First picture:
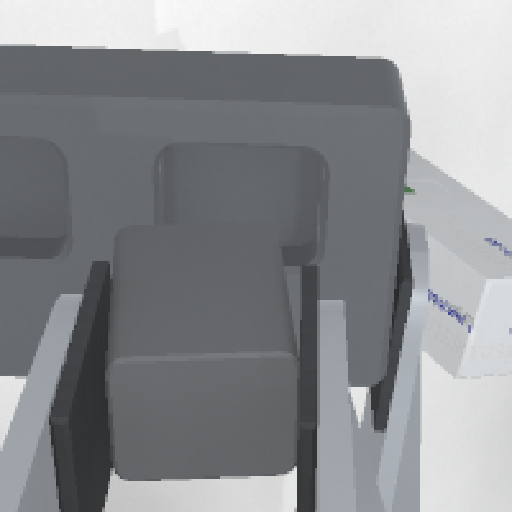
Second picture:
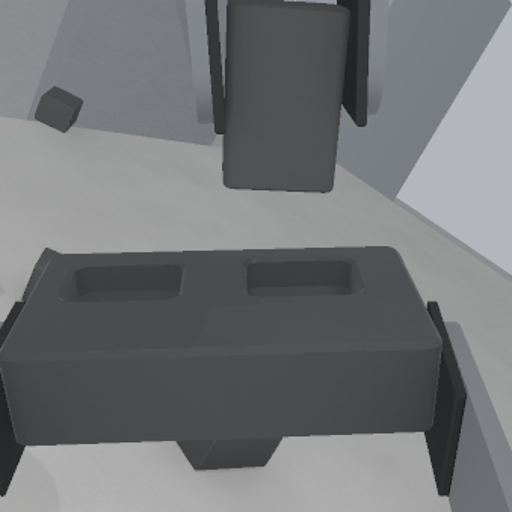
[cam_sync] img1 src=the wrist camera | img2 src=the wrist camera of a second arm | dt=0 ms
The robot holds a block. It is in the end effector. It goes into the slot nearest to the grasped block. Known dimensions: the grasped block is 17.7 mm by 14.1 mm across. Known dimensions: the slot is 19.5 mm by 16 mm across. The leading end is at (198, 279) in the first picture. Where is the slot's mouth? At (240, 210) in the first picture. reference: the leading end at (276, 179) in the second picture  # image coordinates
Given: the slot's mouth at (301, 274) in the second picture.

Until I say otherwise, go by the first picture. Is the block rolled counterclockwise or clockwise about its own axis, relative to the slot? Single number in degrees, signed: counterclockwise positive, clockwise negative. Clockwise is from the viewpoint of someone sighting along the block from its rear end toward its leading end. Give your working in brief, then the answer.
Across its leading end, its midline runs from (117, 282) to (278, 277)
Matched to the slot, that would run from (117, 280) to (278, 279)
So it's rolled about 2° counterclockwise
Answer: 2
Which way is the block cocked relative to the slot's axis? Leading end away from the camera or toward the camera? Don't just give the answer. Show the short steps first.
Leading end at (198, 279)
20 mm back along its center line: (203, 381)
If it were straight, that would be at (187, 386)
The difference has a component of 6.0 px toward the camera
At about 8.41 px/mm, that's 6.0 / 8.41 = 0.7 mm
Its rear end leans asin(0.7 / 20) = 2° that way, so its leading end points away from the camera
Answer: Away
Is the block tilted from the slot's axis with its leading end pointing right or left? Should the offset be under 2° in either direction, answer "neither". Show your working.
Leading end at (198, 279)
20 mm back along its center line: (203, 381)
If it were straight, that would be at (187, 386)
The difference has a component of 15.0 px right
At about 10.37 px/mm, that's 15.0 / 10.37 = 1.4 mm
Its rear end leans asin(1.4 / 20) = 4° that way, so its leading end points left
Answer: Left
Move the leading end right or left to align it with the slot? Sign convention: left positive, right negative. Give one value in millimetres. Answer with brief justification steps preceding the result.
Leading end at (198, 279), slot at (240, 210)
Gap along the axis ≈ 17.1 mm
Pushed straight in, it lands at (205, 207)
Its miss has a component of 35.4 px left
Scale that way ≈ 8.31 px/mm
Offset = 35.4 / 8.31 = 4.3 mm
Answer: -4.3
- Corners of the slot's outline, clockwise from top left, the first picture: (158, 146), (325, 152), (317, 269), (160, 265)
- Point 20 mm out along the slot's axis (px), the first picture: (236, 297)
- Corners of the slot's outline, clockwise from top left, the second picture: (245, 259), (350, 256), (362, 292), (246, 295)
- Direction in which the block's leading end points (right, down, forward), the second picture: [-0.07, 0.88, 0.47]
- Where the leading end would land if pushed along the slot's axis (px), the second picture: (277, 274)
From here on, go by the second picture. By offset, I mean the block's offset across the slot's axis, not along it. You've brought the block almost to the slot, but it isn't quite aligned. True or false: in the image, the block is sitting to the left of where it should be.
True
